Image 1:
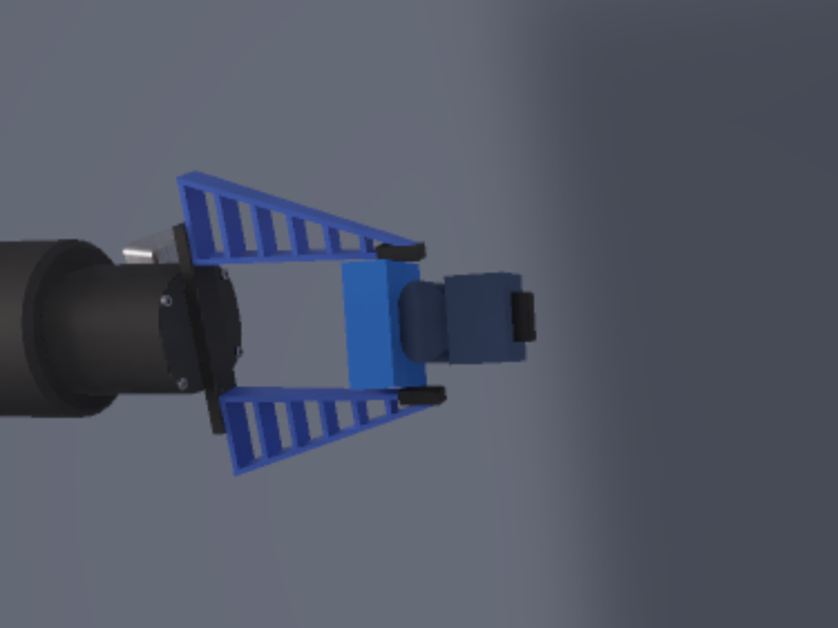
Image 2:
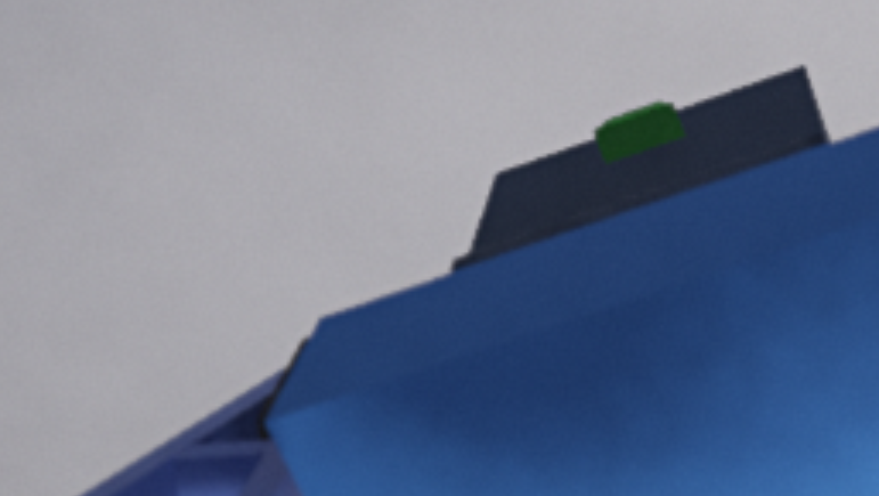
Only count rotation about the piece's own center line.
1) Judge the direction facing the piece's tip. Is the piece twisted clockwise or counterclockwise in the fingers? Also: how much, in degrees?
Clockwise, 17°
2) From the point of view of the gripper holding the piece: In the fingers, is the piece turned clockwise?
No
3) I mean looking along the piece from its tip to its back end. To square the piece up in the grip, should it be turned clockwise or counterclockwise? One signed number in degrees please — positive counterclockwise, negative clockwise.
+17
